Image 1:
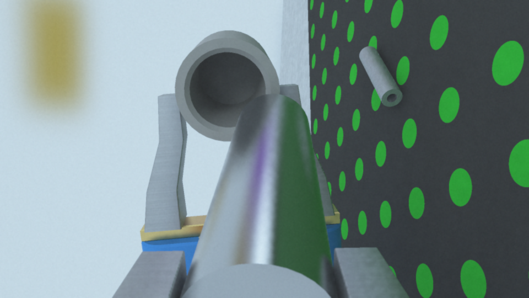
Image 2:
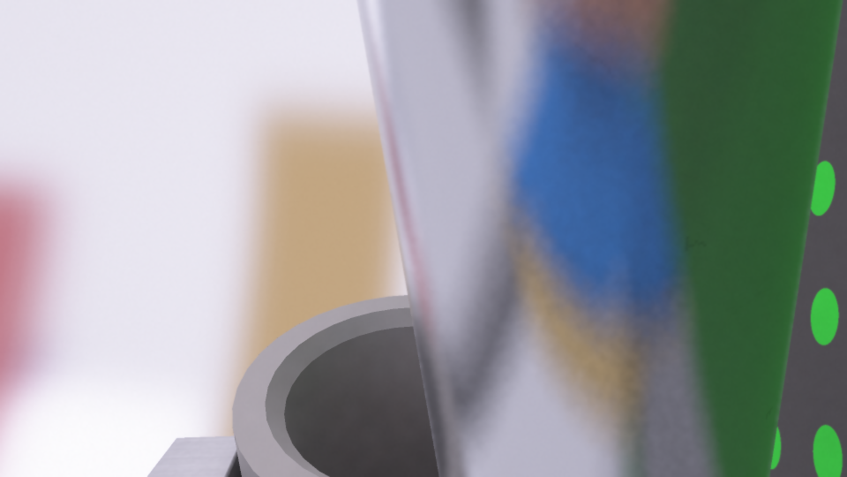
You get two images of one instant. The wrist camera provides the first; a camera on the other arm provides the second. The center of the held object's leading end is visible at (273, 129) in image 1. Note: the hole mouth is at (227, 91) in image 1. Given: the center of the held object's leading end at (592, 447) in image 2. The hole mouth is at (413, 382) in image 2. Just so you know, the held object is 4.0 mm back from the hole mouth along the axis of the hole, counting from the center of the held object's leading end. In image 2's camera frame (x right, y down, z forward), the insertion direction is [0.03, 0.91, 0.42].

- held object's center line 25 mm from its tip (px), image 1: (271, 152)
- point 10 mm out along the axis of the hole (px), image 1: (227, 97)
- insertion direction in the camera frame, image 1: [-0.06, -0.34, 0.94]
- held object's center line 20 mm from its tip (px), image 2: (588, 272)
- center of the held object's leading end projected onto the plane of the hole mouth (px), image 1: (272, 126)
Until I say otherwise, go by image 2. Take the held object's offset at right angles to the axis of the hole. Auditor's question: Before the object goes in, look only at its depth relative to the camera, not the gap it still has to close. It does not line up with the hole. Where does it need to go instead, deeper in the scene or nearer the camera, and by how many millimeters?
Deeper in the scene, 14.0 mm
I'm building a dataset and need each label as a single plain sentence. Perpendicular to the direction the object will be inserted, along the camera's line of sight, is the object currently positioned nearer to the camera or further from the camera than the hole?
It is positioned nearer to the camera.
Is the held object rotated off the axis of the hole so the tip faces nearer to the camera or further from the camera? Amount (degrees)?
3 degrees further
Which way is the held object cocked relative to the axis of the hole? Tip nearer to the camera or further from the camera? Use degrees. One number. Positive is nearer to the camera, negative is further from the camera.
-3
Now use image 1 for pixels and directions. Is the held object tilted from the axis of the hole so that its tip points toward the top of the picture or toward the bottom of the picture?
up
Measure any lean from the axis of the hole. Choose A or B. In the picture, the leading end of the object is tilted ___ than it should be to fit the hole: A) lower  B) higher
B
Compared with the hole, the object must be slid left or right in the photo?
Left
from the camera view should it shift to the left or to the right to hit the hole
to the left
